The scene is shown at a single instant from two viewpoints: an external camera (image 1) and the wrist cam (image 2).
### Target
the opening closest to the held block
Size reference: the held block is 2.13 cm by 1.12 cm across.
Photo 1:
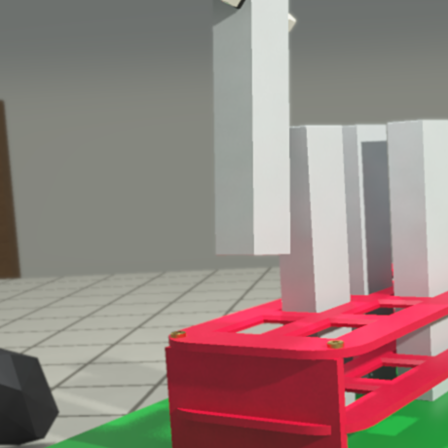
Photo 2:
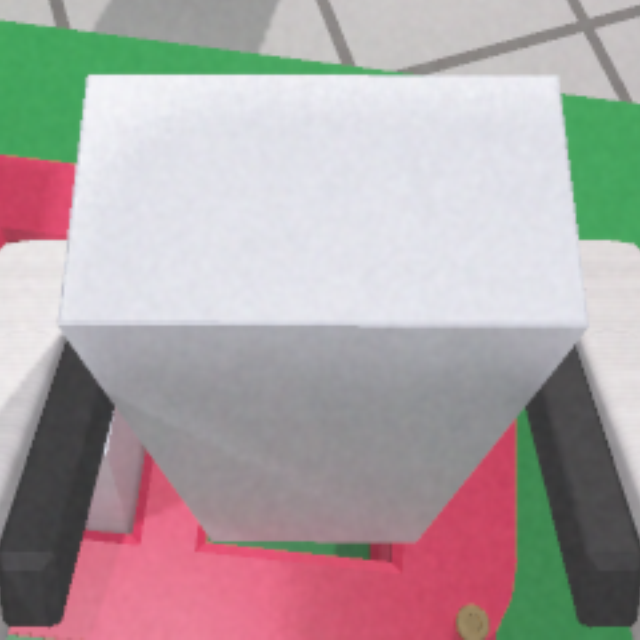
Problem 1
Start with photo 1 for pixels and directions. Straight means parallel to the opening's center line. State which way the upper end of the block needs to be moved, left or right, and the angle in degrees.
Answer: Left, 3 degrees
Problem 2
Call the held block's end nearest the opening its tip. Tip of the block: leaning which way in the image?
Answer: Left
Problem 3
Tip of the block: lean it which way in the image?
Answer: Right
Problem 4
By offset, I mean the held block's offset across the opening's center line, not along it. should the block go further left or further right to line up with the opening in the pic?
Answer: further right
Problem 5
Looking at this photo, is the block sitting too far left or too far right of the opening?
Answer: It's sitting too far left.
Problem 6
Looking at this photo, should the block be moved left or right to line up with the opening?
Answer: It should be moved right.
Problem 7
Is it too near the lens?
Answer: No
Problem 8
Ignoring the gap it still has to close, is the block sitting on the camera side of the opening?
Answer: No
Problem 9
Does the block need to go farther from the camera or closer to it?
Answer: Closer to the camera, by 1.3 mm.
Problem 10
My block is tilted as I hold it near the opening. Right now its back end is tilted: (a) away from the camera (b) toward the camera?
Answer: a
